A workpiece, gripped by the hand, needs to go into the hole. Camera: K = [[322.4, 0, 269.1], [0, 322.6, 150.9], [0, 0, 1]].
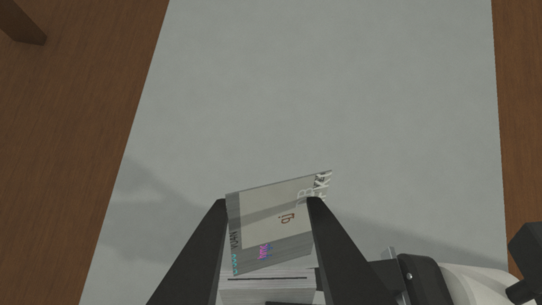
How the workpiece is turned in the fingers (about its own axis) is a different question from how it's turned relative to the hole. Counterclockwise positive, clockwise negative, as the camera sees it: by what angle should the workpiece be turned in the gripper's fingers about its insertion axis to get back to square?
-17°
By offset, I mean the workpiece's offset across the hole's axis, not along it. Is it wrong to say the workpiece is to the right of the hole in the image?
No
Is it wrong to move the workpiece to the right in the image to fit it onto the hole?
Yes
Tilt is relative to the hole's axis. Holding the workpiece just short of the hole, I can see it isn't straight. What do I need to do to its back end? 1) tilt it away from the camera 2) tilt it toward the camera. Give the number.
2
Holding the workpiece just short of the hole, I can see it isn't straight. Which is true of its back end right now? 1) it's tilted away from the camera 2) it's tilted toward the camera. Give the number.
1
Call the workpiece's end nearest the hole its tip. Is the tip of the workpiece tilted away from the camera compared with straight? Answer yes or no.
no
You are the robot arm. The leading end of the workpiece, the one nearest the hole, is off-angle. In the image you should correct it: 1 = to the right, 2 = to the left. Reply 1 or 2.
1
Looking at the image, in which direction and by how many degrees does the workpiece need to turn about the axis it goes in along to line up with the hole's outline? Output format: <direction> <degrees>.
clockwise 17
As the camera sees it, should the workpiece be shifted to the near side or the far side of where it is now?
the near side
